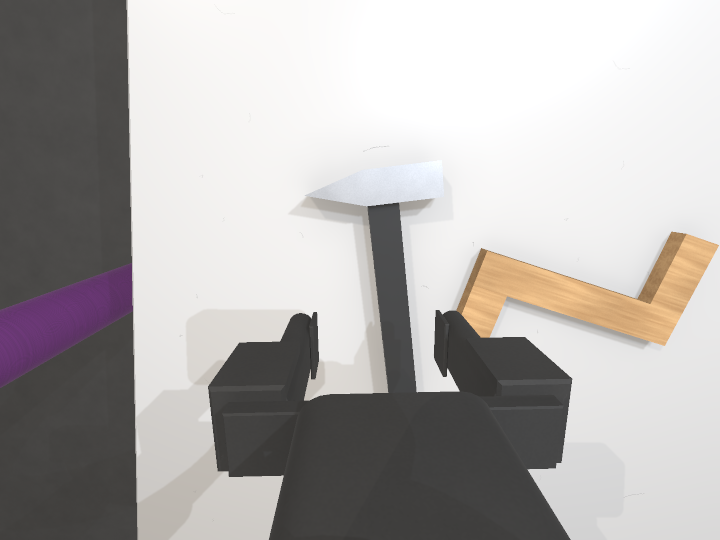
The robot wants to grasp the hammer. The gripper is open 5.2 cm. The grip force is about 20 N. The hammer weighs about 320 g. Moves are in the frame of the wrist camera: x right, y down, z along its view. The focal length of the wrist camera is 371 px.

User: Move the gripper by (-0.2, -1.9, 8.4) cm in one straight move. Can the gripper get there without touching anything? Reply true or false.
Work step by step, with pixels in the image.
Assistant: Path of the gripper's tip: (376, 335) to (368, 284)
Height above the table: 11.1 cm to 2.5 cm
Nothing is in the way.
Answer: true

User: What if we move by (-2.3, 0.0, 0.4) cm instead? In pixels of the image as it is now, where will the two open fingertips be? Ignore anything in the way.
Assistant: (269, 334) and (383, 332)

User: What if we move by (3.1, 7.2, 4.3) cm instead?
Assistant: (382, 450) and (474, 448)

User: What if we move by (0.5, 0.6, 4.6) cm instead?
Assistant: (336, 333) and (427, 331)

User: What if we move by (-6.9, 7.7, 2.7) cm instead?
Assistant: (189, 474) and (290, 472)
